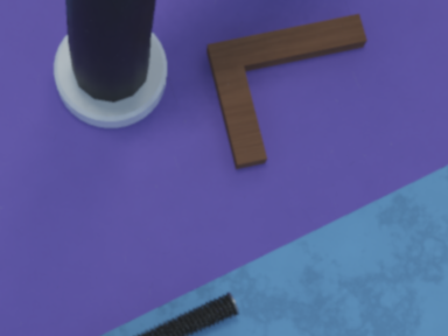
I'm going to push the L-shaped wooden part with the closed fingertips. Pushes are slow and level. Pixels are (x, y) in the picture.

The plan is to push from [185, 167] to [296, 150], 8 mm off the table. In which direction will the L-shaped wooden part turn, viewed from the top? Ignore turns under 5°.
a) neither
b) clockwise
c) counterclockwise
c
